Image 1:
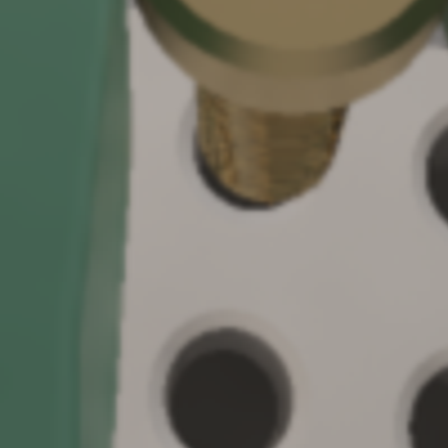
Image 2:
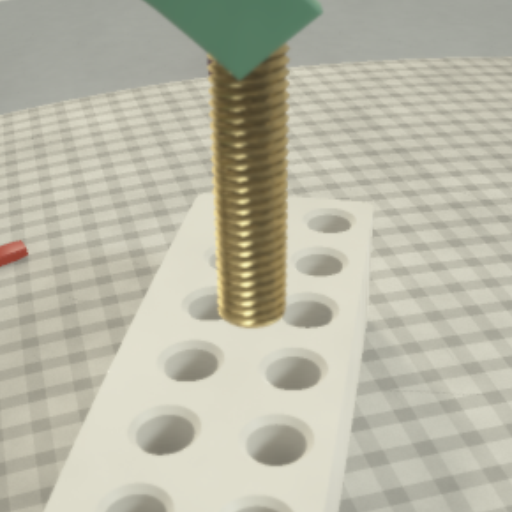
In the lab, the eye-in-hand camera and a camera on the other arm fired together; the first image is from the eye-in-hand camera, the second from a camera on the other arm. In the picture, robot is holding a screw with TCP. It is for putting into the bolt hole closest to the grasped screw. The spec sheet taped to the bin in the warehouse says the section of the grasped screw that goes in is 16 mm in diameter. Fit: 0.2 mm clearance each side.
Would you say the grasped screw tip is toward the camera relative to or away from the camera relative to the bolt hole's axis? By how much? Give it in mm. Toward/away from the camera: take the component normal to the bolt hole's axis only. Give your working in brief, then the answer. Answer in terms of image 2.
Tip at (252, 310), bolt hole at (276, 439)
Gap along the axis ≈ 41.7 mm
Pushed straight in, it lands at (258, 440)
Its miss has a component of 0.3 px toward the camera
Scale that way ≈ 2.56 px/mm
Offset = 0.3 / 2.56 = 0.1 mm
=> toward, 0.1 mm
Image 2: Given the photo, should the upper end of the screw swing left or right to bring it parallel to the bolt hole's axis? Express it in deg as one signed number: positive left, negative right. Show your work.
Tip at (252, 310)
50 mm back along its center line: (249, 110)
If it were straight, that would be at (243, 111)
The difference has a component of 5.9 px right
At about 5.05 px/mm, that's 5.9 / 5.05 = 1.2 mm
Its upper end leans asin(1.2 / 50) = 1° that way, so its tip points left
=> 1
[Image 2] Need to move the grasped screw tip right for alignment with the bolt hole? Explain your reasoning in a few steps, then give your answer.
Tip at (252, 310), bolt hole at (276, 439)
Gap along the axis ≈ 41.7 mm
Pushed straight in, it lands at (258, 440)
Its miss has a component of 17.7 px left
Scale that way ≈ 3.76 px/mm
Offset = 17.7 / 3.76 = 4.7 mm
=> yes
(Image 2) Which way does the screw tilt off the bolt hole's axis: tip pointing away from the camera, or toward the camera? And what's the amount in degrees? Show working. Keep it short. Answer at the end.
If it were straight, the screw would be seen about 56° from end-on
It's seen about 56° from end-on
Its upper end leans 56 - 56 = 0°
=> 0 degrees
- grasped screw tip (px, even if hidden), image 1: (269, 129)
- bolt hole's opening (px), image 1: (254, 144)
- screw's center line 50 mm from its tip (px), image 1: (280, 23)
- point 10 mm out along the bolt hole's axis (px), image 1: (256, 132)
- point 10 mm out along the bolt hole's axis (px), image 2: (275, 411)
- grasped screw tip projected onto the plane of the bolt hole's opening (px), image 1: (258, 181)
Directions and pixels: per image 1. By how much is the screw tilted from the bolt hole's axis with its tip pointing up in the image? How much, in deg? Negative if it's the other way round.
-1
